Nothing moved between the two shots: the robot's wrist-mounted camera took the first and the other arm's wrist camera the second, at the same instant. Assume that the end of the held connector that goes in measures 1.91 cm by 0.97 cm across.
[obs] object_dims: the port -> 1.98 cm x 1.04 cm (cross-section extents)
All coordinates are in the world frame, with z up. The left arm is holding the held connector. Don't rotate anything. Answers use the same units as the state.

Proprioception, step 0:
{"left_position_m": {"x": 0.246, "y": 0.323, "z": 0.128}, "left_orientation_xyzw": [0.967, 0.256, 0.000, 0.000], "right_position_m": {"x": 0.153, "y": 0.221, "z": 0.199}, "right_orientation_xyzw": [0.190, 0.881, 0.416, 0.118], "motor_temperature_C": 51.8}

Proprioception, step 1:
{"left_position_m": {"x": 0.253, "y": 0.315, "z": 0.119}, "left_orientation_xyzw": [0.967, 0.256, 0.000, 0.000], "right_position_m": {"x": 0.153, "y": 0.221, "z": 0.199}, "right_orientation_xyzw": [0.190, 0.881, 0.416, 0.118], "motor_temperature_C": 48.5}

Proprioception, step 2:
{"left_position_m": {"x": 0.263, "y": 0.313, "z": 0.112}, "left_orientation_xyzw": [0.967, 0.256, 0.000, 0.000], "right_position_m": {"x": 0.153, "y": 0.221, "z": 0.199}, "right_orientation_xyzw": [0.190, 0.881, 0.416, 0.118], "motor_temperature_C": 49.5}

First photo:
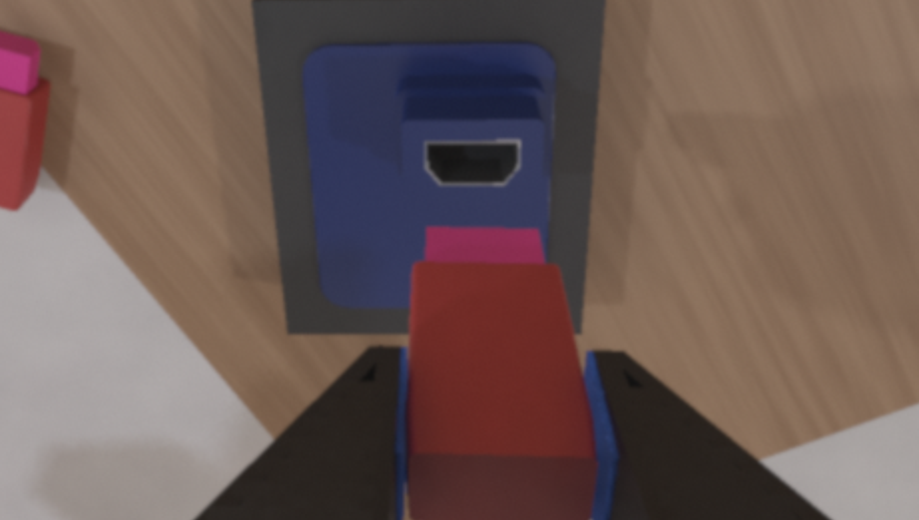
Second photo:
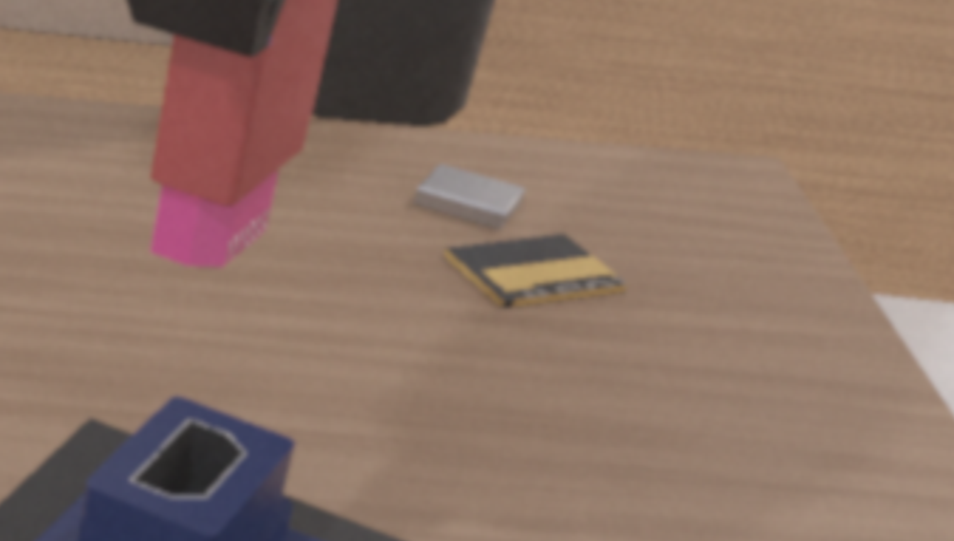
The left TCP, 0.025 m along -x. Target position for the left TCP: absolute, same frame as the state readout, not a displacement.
{"x": 0.238, "y": 0.313, "z": 0.112}

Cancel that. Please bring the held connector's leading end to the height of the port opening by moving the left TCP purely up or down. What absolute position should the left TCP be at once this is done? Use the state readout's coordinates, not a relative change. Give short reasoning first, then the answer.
Now at {"x": 0.263, "y": 0.313, "z": 0.112}
Move by {"x": 0.000, "y": 0.000, "z": -0.036}
x: 0.263 + 0.000 = 0.263
y: 0.313 + 0.000 = 0.313
z: 0.112 - 0.036 = 0.076
Final answer: {"x": 0.263, "y": 0.313, "z": 0.076}
